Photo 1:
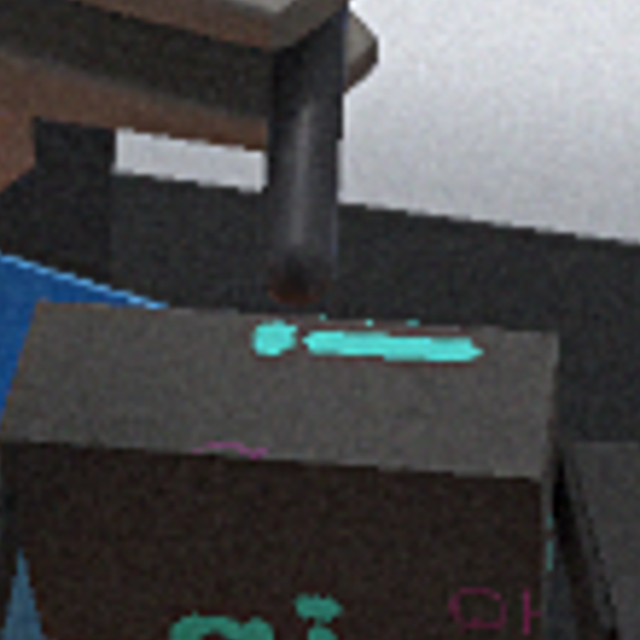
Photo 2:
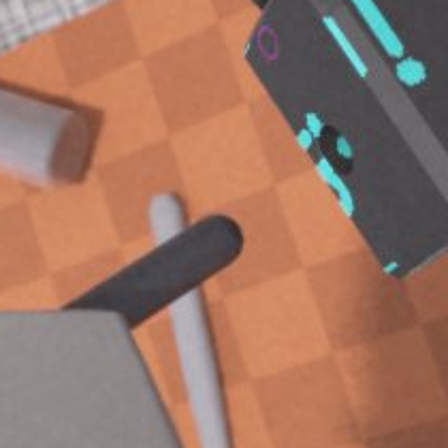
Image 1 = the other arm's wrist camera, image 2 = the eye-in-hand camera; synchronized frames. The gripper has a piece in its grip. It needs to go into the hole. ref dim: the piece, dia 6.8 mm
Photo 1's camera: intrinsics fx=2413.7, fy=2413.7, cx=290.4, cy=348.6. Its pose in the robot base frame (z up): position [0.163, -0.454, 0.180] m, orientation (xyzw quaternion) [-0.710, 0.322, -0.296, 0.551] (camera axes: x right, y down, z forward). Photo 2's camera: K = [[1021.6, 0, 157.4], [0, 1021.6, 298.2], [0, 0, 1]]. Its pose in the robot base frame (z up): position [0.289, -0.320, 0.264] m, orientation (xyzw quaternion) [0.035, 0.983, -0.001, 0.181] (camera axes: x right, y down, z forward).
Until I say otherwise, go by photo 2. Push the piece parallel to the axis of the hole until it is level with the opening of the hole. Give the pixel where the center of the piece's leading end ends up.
[341, 171]

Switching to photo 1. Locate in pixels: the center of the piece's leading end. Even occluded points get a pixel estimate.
[294, 297]

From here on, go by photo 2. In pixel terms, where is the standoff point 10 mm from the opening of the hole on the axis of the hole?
[272, 184]

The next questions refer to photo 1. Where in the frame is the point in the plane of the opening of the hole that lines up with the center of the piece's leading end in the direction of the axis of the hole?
[262, 447]

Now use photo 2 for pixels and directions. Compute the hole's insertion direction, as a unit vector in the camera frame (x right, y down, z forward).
[0.84, -0.46, 0.30]

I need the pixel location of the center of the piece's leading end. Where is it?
[236, 228]

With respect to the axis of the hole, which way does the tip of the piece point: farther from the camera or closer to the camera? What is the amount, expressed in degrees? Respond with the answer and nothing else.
8° farther

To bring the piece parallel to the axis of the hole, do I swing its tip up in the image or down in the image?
down

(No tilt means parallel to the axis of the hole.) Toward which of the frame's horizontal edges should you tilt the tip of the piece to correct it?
Toward the bottom edge

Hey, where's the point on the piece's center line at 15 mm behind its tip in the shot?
[145, 287]

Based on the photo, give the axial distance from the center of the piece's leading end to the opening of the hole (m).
0.0171

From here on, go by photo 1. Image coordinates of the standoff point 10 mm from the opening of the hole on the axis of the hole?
[311, 351]

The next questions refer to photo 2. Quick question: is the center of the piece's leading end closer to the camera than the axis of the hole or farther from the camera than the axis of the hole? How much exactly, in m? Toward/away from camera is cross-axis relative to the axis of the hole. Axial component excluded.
0.0005 m farther

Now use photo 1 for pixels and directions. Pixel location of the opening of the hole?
[292, 441]

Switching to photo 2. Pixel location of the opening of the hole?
[333, 151]

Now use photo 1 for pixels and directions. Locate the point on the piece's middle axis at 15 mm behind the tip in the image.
[302, 164]

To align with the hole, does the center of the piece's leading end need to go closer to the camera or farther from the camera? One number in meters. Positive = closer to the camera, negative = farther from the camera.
0.0016

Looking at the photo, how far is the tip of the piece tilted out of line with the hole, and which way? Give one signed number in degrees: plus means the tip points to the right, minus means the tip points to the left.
7°

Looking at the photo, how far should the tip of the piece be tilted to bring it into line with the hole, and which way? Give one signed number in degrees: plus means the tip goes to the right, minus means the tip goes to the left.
-7°
